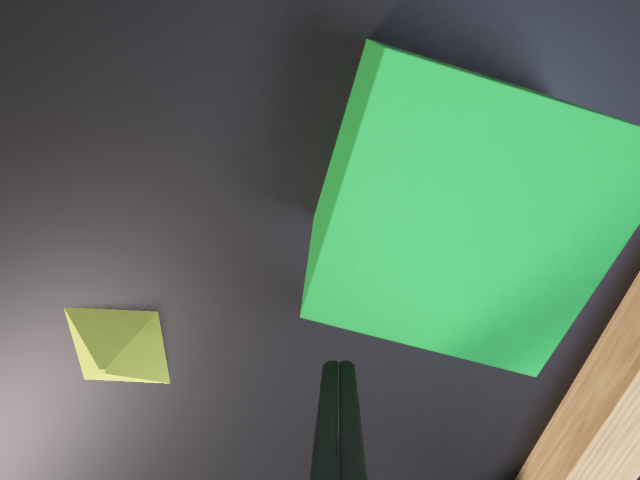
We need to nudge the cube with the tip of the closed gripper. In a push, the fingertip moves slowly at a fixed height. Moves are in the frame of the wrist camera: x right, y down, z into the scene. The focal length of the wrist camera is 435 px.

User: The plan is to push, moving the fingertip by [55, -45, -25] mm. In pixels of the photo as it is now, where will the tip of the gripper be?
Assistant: [537, 231]

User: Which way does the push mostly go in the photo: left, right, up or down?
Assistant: right

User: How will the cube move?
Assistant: It slides, and turns counterclockwise by about 35° (seen from above).
